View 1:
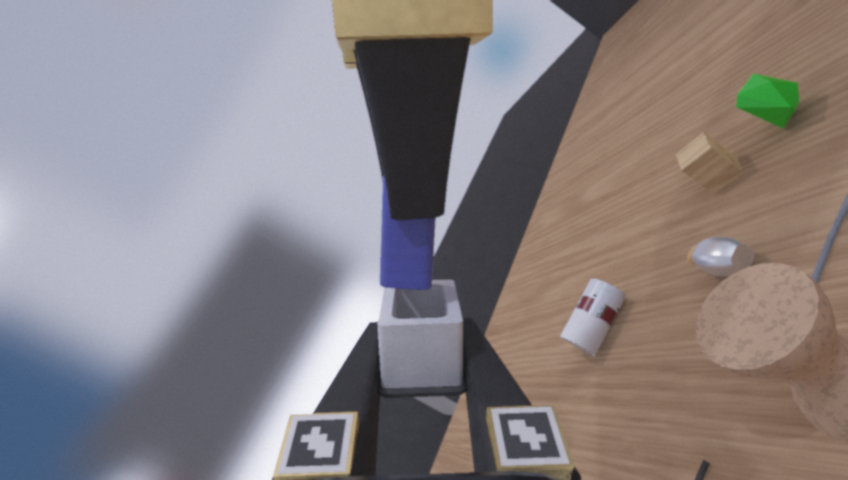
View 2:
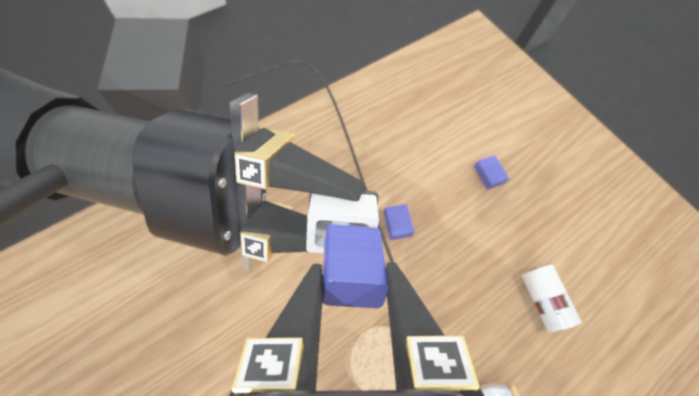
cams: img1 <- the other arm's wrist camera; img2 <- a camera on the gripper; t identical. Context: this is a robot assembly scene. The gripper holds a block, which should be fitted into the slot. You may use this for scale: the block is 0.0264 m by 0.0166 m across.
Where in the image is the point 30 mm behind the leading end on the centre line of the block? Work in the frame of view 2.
(354, 286)

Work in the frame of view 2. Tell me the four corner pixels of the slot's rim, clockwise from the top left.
(315, 219), (370, 223), (366, 250), (313, 246)

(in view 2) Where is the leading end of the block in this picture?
(351, 238)

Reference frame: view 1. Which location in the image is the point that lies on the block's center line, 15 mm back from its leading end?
(409, 233)

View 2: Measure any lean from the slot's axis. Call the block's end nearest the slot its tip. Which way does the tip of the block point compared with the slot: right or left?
Left

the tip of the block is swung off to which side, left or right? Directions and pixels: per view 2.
left

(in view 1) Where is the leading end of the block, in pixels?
(407, 276)

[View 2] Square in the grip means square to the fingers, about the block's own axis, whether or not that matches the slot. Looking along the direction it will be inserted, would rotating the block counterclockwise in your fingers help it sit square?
Yes

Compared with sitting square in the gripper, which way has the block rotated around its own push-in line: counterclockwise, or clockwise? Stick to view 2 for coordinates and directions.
It has rotated clockwise, by 10 degrees.

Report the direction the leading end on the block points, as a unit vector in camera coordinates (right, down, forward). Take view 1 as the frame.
[-0.05, 0.97, 0.22]

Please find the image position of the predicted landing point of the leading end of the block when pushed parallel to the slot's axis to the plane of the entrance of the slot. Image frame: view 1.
(408, 294)

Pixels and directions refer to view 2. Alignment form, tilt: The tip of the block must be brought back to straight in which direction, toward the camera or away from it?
The tip must be brought back 5° away from the camera.

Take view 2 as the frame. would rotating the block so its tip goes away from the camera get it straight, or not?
yes

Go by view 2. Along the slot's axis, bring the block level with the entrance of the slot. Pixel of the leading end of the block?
(351, 230)

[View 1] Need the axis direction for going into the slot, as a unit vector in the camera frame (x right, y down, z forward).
[0.03, 0.96, 0.28]

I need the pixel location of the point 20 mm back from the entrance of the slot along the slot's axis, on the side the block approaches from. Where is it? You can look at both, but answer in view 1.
(417, 242)

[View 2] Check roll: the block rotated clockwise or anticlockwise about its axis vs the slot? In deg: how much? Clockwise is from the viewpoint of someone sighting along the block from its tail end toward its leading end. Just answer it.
Clockwise, 2°

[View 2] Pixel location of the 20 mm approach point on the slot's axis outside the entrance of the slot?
(340, 261)

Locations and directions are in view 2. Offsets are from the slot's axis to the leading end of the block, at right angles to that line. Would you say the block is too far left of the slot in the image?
No

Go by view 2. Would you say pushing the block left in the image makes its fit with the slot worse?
No

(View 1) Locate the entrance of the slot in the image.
(419, 299)

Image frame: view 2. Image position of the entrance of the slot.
(341, 235)
